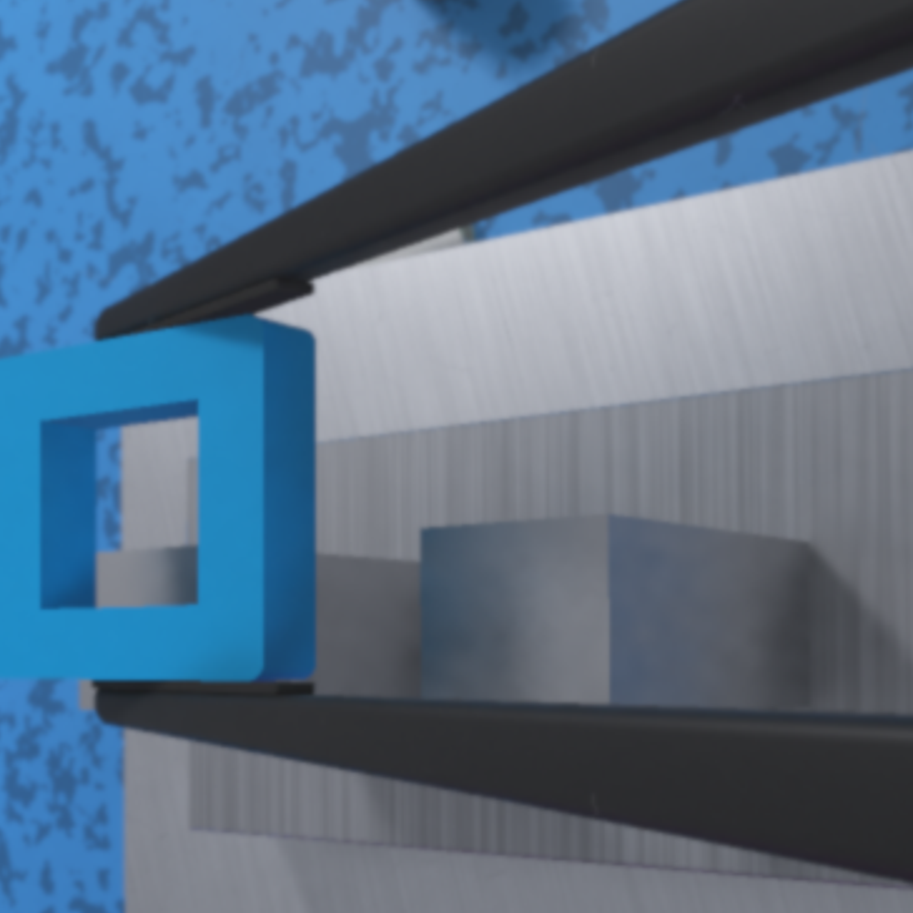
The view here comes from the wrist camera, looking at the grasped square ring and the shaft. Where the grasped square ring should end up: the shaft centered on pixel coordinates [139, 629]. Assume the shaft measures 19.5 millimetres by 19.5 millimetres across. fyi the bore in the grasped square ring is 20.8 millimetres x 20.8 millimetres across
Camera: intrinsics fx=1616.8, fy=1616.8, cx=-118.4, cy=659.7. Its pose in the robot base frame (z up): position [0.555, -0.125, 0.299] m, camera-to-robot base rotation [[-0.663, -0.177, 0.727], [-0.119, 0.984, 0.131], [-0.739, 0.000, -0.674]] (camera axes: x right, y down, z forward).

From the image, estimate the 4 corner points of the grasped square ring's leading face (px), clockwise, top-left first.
[45, 371], [317, 326], [318, 680], [45, 677]
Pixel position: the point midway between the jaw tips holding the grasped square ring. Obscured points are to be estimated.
[108, 518]
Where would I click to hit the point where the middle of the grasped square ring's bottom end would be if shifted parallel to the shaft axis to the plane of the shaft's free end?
[234, 520]
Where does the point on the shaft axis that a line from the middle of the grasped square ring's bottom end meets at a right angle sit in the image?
[76, 628]
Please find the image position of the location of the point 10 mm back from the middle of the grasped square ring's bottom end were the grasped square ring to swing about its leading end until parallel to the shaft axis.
[113, 508]
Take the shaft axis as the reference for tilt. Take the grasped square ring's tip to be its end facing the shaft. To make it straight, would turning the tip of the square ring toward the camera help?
Yes
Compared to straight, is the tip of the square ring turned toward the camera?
No
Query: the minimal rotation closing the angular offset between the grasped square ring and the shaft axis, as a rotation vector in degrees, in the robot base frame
[0, 2, 0]
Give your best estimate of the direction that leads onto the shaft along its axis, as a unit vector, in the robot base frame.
[0.00, 0.00, -1.00]
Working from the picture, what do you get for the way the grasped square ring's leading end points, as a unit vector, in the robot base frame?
[0.03, 0.00, -1.00]
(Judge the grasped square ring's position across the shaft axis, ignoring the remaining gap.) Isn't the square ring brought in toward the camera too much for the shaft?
Yes
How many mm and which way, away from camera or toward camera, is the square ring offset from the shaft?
12.6 mm toward the camera.
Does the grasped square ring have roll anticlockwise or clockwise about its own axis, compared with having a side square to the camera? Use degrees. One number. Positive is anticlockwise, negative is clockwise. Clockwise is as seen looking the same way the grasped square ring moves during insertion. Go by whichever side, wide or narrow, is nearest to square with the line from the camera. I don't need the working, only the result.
9
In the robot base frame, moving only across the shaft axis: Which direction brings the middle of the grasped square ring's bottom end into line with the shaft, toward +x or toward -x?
+x
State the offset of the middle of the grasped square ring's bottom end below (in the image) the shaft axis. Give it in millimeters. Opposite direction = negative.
-13.4
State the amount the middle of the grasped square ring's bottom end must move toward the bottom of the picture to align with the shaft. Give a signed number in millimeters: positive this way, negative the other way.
13.4
